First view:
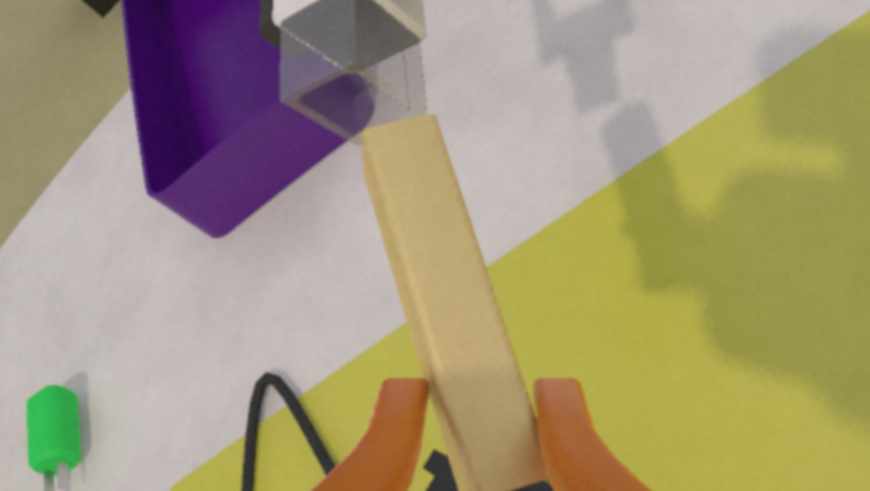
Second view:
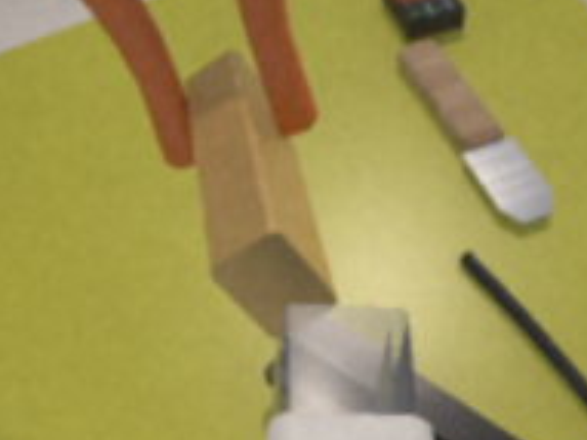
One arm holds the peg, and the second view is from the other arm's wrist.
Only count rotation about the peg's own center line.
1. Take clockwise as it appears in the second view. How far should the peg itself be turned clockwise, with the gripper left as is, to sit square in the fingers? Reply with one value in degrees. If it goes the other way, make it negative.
+6.6

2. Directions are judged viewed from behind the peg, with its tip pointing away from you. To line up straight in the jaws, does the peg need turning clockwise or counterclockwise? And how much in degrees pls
6.6 deg counterclockwise

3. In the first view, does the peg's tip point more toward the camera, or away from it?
away
